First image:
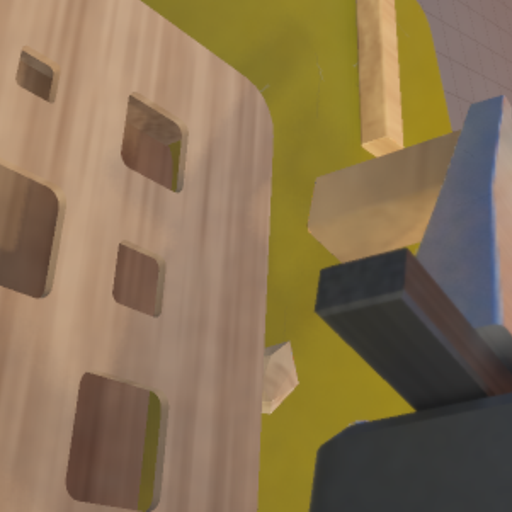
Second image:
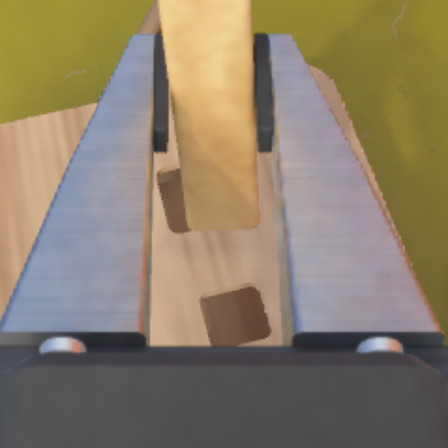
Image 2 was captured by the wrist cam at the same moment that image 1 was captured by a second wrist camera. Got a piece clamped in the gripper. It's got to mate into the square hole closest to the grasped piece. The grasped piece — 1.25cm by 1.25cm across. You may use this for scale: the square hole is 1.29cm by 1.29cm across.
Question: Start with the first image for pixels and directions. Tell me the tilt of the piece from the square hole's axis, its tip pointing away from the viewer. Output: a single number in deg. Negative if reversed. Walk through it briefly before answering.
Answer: Tip at (330, 220)
20 mm back along its center line: (427, 190)
If it were straight, that would be at (427, 190)
The difference has a component of 0.0 px away from the viewer
At about 2.47 px/mm, that's 0.0 / 2.47 = 0.0 mm
Its tail end leans asin(0.0 / 20) = 0° that way
=> 0
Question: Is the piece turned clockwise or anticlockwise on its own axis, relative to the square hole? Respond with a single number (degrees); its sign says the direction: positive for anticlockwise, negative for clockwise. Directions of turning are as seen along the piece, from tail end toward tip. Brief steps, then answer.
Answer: Across its tip, its midline runs from (325, 249) to (334, 193)
Matched to the square hole, that would run from (329, 253) to (330, 189)
So it's rolled about 13° clockwise
=> -13
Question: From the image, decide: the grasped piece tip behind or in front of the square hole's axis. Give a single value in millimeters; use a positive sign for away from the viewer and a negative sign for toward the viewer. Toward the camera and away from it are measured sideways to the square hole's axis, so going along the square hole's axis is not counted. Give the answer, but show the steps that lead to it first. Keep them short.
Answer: The first image: tip at (330, 220), square hole at (140, 278)
The second image: tip at (222, 200), square hole at (235, 315)
Let g be the gap along the axis, d the offset away from the first image's camera, and s the offset downward in the first image
s ≈ 0.3 mm
In the first image it looks 32.9 mm out along the axis: 0.75 g + 0.66 d = 32.9
In the second image it looks -0.5 mm across the axis (right is positive): 0.76 d + 0.65 s = -0.5
Solving: g = 44.7 mm, d = -0.9 mm
=> -0.9
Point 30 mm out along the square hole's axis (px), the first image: (265, 239)
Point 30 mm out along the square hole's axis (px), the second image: (229, 240)
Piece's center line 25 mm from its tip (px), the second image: (215, 114)
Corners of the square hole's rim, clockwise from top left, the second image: (197, 294), (256, 280), (273, 336), (212, 351)
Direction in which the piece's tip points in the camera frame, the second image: [0.07, 0.68, 0.73]
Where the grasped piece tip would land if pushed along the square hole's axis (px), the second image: (232, 319)
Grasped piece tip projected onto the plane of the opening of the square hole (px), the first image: (137, 281)
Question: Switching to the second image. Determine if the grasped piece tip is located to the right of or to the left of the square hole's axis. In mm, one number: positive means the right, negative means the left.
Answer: -0.5
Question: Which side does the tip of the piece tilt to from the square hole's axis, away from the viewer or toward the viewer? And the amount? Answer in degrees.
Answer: 0°
